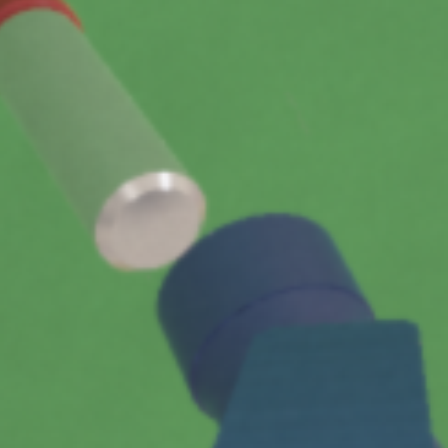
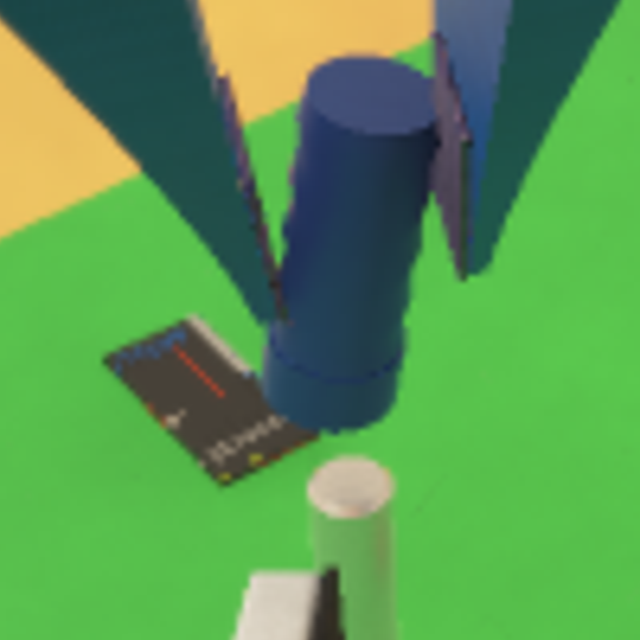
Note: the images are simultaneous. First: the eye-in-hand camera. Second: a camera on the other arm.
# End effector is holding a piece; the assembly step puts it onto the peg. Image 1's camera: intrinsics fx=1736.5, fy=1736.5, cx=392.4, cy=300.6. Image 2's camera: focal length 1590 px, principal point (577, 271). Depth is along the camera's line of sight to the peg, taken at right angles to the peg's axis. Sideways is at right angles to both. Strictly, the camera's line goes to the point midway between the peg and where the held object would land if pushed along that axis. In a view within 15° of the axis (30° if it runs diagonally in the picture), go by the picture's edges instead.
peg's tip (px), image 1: (155, 229)
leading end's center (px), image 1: (247, 283)
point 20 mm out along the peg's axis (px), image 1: (238, 347)
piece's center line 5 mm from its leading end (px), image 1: (266, 321)
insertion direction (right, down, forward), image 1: [-0.46, -0.56, 0.69]
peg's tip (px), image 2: (350, 480)
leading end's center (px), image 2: (329, 385)
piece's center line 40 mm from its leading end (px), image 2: (368, 136)
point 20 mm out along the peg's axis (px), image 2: (344, 367)
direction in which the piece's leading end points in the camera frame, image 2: [-0.21, 0.75, 0.63]
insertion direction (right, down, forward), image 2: [-0.05, 0.79, 0.61]
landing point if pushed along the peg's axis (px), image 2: (334, 463)
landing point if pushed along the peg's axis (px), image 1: (188, 204)

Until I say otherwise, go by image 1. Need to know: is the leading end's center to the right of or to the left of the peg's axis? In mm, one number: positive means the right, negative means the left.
4.0

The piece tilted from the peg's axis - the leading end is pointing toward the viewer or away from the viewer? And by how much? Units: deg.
toward, 6.2°

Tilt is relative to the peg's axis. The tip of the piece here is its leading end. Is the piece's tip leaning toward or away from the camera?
It's leaning toward the camera.

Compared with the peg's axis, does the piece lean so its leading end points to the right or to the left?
right

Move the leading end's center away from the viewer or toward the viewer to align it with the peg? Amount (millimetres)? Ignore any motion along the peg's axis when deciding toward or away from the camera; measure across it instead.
away, 0.2 mm

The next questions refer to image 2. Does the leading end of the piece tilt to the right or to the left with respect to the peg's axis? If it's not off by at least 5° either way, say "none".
left

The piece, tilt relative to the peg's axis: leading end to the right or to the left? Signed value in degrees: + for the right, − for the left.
-8.9
